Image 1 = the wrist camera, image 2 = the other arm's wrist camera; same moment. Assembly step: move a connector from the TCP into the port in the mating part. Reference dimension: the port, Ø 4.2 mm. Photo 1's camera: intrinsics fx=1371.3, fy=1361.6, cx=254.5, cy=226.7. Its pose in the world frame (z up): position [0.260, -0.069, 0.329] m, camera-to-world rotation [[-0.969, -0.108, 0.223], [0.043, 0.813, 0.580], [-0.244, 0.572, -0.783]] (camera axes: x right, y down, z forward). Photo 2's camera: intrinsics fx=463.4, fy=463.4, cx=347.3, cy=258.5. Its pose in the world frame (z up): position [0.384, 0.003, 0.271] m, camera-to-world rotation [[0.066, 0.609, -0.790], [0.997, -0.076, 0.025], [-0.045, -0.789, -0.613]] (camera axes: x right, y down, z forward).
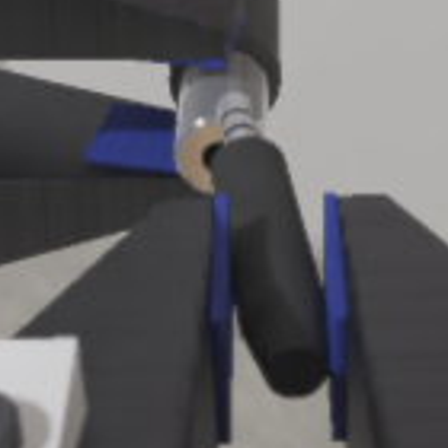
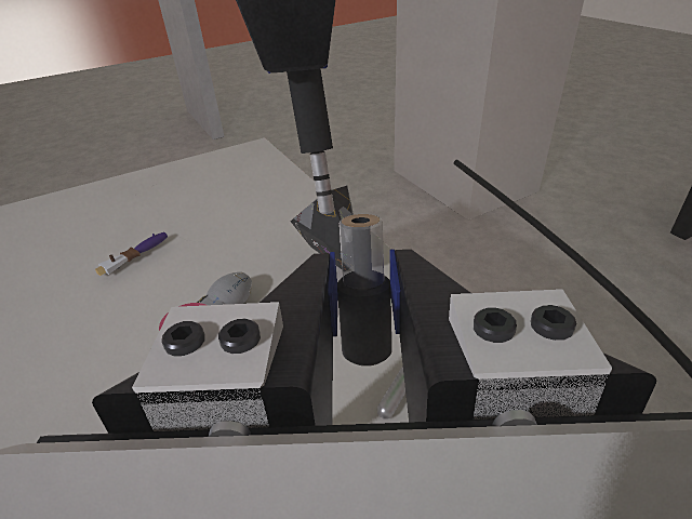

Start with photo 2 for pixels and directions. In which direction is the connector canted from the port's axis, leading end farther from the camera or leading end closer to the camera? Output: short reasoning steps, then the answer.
If it were straight, the connector would be seen about 72° from end-on
It's seen about 79° from end-on
Its rear end leans 79 - 72 = 7° farther from the camera, so its leading end points closer to the camera
Final answer: Closer
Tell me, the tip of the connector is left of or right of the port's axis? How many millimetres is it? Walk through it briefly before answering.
Leading end at (327, 212), port at (360, 220)
Gap along the axis ≈ 1.8 mm
Pushed straight in, it lands at (327, 220)
Its miss has a component of 32.6 px left
Scale that way ≈ 4.38 px/mm
Offset = 32.6 / 4.38 = 7.4 mm
Final answer: 7.4 mm left
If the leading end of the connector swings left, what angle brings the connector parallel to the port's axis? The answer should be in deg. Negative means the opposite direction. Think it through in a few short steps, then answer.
Leading end at (327, 212)
20 mm back along its center line: (312, 122)
If it were straight, that would be at (320, 122)
The difference has a component of 8.4 px left
At about 4.7 px/mm, that's 8.4 / 4.7 = 1.8 mm
Its rear end leans asin(1.8 / 20) = 5° that way, so its leading end points right
Final answer: +5
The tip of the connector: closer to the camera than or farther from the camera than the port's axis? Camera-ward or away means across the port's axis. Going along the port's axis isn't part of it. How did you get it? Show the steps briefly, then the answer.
Photo 2: leading end at (327, 212), port at (360, 220)
Photo 1: leading end at (233, 105), port at (220, 157)
Let g be the gap along the axis, d the offset away from photo 2's camera, and s the offset to the right in photo 2
s ≈ -7.4 mm
In photo 2 it looks 2.1 mm out along the axis: 0.94 g + 0.33 d + 0.01 s = 2.1
In photo 1 it looks 1.0 mm across the axis (right is positive): 1.0 d + 0.07 s = 1.0
Solving: g = 1.8 mm, d = 1.5 mm
Final answer: Farther
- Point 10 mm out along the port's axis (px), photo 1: (218, 212)
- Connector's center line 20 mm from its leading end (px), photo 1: (256, 201)
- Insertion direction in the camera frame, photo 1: [0.01, -0.58, 0.81]
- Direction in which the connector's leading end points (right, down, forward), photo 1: [-0.11, -0.50, 0.86]
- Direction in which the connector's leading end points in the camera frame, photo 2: [0.15, 0.94, 0.29]
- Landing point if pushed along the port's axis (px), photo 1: (233, 96)
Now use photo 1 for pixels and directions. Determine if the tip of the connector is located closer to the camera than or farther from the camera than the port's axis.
Closer
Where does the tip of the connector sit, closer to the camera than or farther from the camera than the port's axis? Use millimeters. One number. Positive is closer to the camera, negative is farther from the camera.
+7.5
